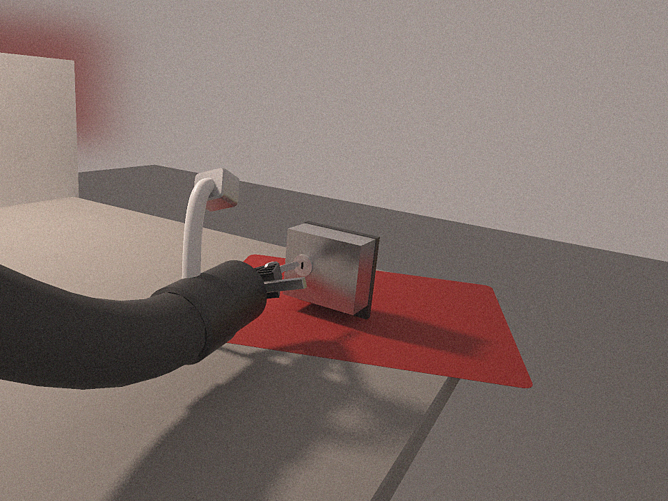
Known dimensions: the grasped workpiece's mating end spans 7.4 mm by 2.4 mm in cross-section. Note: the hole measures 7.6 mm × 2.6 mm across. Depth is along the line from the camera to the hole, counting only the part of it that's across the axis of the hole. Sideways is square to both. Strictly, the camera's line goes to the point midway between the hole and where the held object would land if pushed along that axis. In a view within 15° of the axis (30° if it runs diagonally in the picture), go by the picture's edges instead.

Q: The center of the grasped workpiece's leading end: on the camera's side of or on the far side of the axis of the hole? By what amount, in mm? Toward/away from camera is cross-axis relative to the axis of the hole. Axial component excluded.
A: camera's side, 1.5 mm
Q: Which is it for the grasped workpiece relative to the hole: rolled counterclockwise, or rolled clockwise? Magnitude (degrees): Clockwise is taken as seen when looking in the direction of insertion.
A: Can't tell exactly from this view: probably between 5° clockwise and 36° counterclockwise. I'd look again from closer, or from another side.
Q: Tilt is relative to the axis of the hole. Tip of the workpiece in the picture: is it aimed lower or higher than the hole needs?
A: lower
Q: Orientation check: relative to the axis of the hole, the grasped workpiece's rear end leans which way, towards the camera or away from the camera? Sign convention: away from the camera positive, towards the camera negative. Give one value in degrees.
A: 5
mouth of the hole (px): (302, 265)
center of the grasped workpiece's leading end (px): (298, 264)
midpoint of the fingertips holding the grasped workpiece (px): (274, 270)
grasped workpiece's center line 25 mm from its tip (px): (282, 268)
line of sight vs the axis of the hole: 35°
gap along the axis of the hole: 7.7 mm
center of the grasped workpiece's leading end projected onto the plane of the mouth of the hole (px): (302, 262)
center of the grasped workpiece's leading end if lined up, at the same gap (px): (298, 267)
